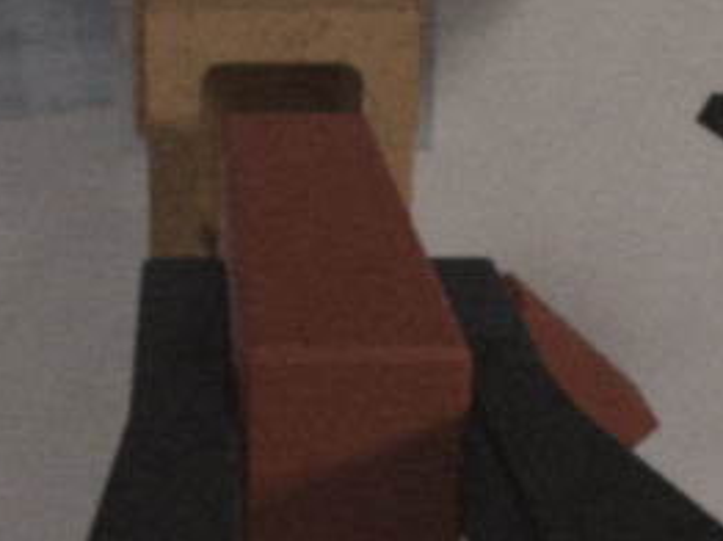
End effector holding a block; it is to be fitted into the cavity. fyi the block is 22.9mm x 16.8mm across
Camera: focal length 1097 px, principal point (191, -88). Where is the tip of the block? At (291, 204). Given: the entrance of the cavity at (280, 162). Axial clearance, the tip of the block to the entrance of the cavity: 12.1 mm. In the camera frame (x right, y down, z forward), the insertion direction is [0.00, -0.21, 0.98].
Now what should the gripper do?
It's lined up and straight, so slide it straight in.

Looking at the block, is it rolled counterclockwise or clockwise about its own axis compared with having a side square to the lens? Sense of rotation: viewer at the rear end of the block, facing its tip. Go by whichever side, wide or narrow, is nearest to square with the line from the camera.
clockwise

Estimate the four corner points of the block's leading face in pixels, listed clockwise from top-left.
(225, 116), (361, 116), (355, 289), (224, 289)

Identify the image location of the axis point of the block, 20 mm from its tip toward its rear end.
(311, 298)

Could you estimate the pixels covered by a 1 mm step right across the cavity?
8.0

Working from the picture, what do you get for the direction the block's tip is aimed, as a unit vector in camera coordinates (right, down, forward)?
[-0.01, -0.20, 0.98]

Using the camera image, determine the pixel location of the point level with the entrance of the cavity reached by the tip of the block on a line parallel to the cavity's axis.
(283, 159)
